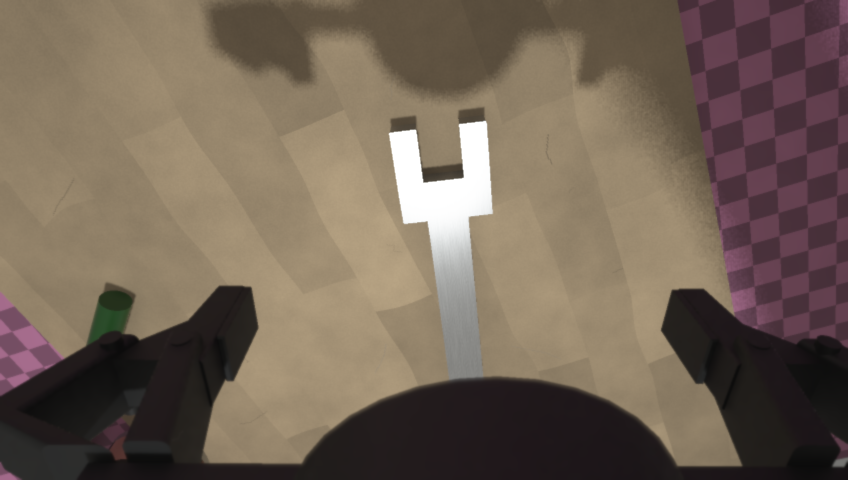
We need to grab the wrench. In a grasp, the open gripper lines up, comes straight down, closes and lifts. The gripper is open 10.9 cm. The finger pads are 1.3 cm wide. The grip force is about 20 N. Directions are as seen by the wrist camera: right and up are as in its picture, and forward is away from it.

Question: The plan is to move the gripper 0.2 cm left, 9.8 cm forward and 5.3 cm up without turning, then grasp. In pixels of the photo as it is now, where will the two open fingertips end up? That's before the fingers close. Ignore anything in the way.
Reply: (320, 162) and (559, 163)

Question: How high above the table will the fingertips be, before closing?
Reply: 1.4 cm

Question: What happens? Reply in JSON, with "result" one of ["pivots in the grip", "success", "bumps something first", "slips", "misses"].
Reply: {"result": "misses"}

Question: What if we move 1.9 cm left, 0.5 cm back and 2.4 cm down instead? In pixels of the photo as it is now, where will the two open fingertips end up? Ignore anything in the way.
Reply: (174, 403) and (598, 406)

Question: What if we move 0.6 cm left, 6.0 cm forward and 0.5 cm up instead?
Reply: (292, 272) and (576, 274)
